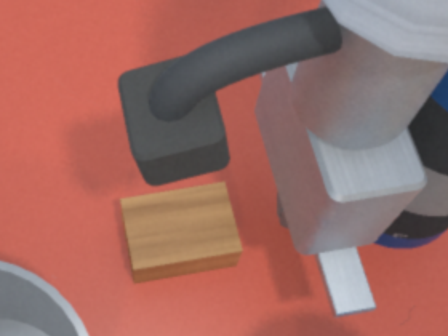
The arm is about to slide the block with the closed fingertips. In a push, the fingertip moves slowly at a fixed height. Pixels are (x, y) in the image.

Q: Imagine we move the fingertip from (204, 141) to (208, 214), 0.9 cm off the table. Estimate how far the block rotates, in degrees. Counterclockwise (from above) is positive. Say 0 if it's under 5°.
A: -29
